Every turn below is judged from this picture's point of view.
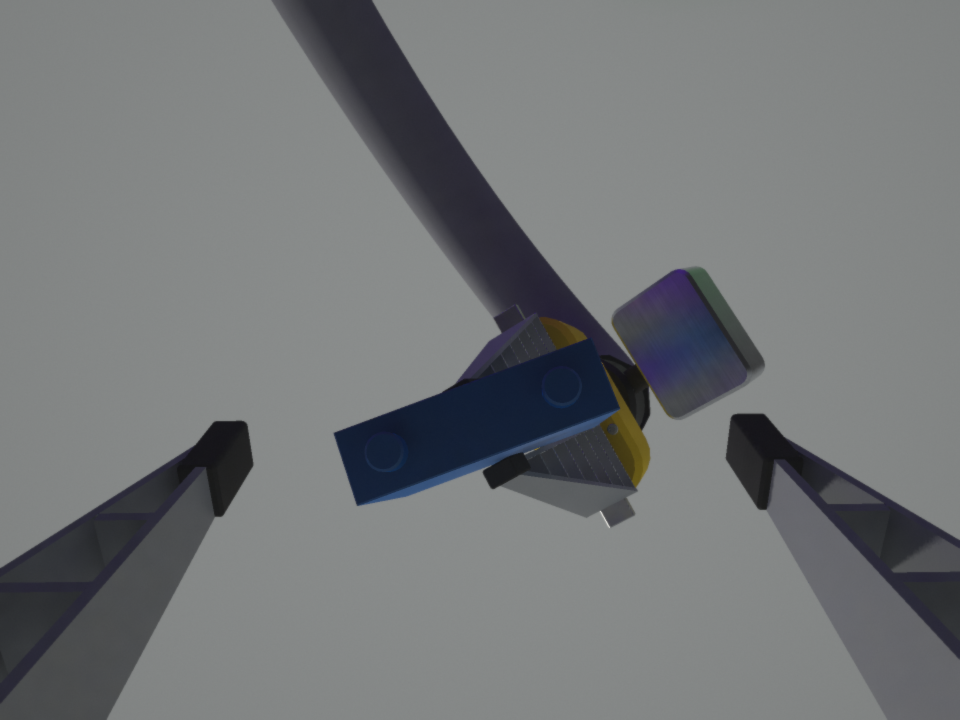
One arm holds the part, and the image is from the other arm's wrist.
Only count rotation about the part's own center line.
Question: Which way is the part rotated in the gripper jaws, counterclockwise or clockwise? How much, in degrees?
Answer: 8.2° clockwise
